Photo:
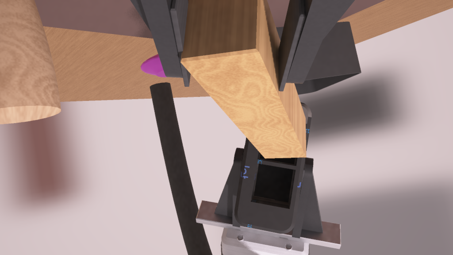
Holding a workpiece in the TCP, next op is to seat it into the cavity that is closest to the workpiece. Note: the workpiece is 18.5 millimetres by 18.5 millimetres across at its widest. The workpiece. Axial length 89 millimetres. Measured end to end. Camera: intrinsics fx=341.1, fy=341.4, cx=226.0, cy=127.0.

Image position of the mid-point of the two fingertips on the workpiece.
x=234, y=68
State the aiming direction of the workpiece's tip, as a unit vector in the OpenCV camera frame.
[0.32, 0.33, 0.89]
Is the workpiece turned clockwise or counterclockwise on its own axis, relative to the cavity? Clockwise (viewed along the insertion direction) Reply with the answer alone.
counterclockwise
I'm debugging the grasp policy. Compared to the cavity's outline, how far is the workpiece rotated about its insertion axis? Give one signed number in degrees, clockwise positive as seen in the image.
-10°
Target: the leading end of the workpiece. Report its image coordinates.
x=285, y=138
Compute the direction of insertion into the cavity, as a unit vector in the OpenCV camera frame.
[0.15, 0.07, 0.99]
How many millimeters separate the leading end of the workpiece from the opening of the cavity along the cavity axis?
Can't tell exactly when looking along the axis: about 19 to 39 mm. A side view would settle it.
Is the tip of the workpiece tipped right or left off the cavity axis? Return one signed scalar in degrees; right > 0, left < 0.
11
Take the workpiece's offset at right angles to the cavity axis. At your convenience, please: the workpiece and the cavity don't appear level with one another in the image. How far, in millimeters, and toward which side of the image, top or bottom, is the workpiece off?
Toward the top, 2 mm
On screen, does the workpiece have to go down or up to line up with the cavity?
Down
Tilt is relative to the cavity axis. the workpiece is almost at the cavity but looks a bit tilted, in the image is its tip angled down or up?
its tip is angled down.
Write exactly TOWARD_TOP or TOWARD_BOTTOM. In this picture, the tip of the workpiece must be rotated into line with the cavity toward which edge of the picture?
TOWARD_TOP
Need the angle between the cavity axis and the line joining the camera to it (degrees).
1°
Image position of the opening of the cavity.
x=279, y=143
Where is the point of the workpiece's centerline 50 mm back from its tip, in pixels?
x=259, y=92
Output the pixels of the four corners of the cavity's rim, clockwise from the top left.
x=263, y=121, x=302, y=127, x=296, y=166, x=257, y=159
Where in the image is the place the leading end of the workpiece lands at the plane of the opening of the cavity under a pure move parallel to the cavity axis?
x=284, y=140
